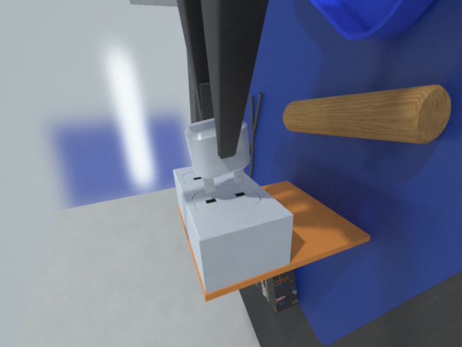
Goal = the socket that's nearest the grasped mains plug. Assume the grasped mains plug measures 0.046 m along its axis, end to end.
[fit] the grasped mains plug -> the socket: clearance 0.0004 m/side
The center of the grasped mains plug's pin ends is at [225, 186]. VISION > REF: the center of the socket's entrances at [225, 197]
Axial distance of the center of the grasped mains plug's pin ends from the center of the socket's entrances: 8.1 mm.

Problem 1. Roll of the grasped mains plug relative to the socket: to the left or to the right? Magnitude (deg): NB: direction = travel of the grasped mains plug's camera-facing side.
0.0°
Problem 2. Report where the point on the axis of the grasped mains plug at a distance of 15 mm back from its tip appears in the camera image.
[222, 168]
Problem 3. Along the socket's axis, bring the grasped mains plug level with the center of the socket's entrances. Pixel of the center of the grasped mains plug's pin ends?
[226, 196]
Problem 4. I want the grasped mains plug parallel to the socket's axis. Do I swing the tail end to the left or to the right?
Right
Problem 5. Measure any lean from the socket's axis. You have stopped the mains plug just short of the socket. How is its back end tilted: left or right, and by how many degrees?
Left, 4.8°
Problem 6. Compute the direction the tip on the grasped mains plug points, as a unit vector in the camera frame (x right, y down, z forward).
[0.12, 0.84, 0.53]
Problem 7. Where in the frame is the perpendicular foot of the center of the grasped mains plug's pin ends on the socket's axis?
[225, 187]
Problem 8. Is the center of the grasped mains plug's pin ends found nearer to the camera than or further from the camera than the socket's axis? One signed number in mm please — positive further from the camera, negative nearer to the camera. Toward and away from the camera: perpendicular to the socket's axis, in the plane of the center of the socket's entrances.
1.6
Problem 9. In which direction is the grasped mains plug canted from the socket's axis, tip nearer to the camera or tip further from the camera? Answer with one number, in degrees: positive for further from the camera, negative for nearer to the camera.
8.7
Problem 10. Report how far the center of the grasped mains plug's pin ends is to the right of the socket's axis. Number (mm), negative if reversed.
0.2
